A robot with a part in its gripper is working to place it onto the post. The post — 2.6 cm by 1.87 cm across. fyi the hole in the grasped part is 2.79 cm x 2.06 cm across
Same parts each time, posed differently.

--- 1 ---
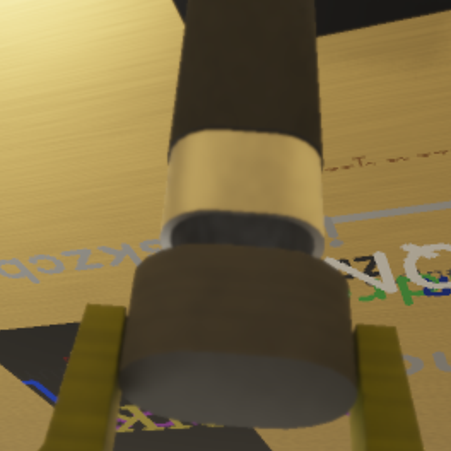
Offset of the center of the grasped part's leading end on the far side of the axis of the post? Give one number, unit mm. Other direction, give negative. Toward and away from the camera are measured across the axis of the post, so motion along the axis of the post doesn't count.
0.0
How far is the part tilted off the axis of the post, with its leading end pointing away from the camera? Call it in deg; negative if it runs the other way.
0
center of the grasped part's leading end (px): (240, 289)

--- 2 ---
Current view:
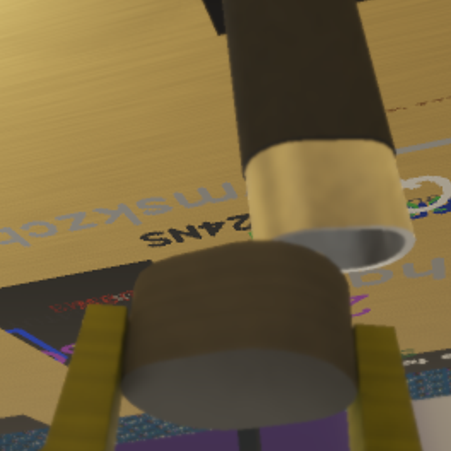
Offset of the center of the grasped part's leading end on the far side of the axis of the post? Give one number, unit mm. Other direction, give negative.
-6.9
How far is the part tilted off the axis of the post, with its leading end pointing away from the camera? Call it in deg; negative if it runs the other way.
9
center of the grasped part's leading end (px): (240, 289)

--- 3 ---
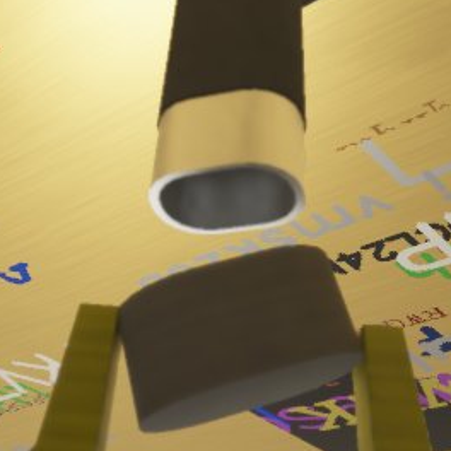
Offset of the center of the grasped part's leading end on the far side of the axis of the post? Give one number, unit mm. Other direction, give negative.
-0.6
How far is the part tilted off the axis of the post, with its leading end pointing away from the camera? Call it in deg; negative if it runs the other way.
-11
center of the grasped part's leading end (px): (223, 287)
